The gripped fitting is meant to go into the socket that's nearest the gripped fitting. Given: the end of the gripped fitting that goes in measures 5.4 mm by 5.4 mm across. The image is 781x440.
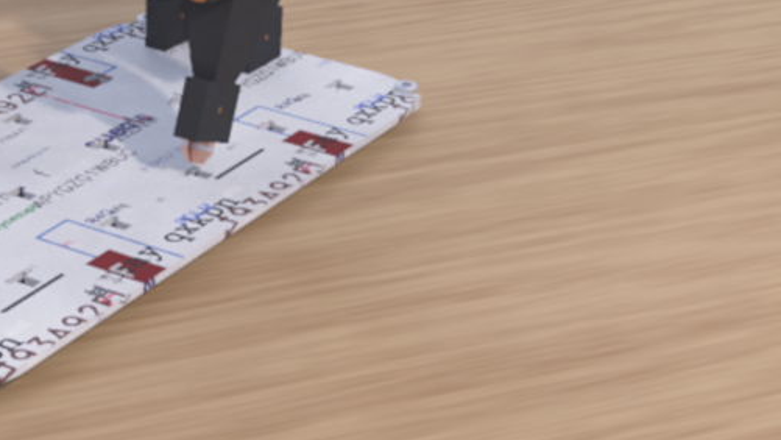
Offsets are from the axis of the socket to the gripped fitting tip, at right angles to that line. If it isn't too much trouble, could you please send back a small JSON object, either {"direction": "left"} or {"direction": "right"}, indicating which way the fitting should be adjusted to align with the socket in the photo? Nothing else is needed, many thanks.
{"direction": "right"}
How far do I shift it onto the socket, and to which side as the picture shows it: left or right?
0.7 mm to the right
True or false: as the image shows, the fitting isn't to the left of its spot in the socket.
False
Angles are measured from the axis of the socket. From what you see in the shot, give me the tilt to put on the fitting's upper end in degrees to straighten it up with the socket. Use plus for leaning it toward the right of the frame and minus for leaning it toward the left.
-11°
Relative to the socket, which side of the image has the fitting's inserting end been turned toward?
Left
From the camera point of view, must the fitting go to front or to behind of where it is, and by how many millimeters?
To behind, 1.3 mm
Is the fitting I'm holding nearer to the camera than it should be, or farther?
It's nearer than it should be.
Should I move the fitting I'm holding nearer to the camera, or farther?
I should move it farther.
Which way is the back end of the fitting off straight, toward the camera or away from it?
Away from the camera, by 18°.
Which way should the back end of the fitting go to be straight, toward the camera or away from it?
Toward the camera, by 18°.
